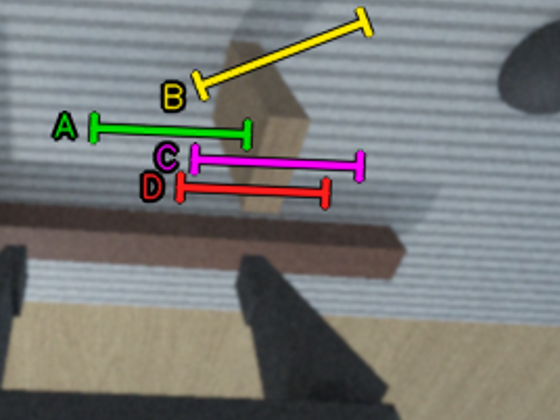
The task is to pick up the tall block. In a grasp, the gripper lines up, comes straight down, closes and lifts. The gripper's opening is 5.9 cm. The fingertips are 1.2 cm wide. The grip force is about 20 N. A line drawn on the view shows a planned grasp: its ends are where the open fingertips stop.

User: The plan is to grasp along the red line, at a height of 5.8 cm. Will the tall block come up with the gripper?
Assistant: Yes
